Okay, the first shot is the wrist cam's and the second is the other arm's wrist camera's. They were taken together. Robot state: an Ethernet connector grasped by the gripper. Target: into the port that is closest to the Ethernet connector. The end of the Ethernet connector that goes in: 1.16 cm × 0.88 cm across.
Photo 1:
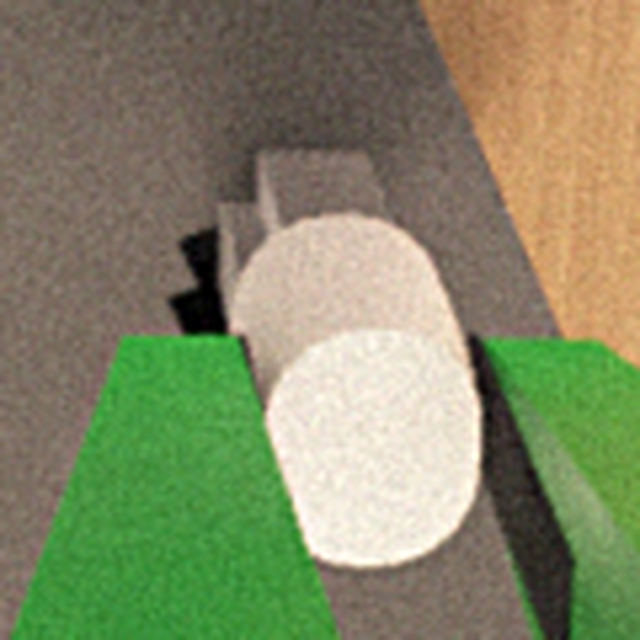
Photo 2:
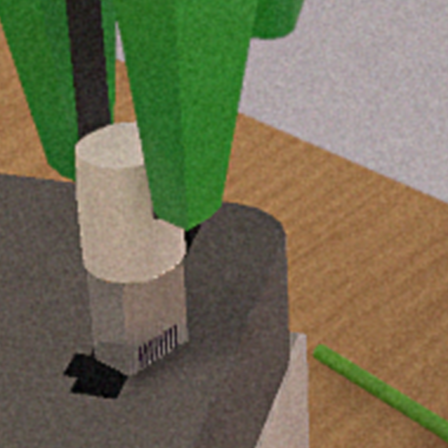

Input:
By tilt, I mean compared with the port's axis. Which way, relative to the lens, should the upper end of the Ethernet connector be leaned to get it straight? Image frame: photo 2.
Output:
Toward the lens
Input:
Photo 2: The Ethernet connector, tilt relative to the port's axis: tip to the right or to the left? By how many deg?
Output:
Left, 2°
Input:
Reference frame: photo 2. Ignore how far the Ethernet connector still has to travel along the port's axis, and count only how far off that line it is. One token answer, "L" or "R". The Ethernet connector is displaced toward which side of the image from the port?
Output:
R
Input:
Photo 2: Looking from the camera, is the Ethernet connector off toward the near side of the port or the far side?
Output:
Far side
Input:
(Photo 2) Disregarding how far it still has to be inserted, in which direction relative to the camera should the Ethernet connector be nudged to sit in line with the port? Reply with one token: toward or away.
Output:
toward
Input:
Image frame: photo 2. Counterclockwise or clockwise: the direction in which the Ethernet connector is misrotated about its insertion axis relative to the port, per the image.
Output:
clockwise
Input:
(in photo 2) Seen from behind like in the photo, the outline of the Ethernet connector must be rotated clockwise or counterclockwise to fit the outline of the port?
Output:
counterclockwise
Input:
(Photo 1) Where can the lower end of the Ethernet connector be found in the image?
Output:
[309, 239]
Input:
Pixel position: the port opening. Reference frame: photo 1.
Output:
[263, 297]
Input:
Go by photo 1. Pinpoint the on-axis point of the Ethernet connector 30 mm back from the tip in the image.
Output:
[366, 432]
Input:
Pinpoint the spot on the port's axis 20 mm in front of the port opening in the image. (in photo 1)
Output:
[302, 443]
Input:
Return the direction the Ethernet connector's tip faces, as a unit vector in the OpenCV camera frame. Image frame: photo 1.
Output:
[-0.04, -0.28, 0.96]
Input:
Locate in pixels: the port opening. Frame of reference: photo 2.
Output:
[106, 369]
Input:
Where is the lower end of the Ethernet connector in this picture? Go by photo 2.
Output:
[142, 350]
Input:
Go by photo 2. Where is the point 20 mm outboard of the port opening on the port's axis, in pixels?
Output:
[91, 251]
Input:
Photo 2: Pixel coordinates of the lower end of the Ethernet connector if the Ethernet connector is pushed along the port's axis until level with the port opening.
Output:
[143, 359]
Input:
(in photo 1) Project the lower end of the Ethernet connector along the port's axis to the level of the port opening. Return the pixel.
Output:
[305, 229]
